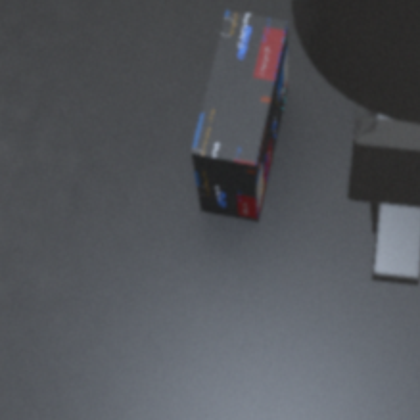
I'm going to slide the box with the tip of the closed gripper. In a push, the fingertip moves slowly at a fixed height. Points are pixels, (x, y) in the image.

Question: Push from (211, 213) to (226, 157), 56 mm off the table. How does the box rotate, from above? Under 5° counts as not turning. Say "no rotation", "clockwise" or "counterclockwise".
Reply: no rotation
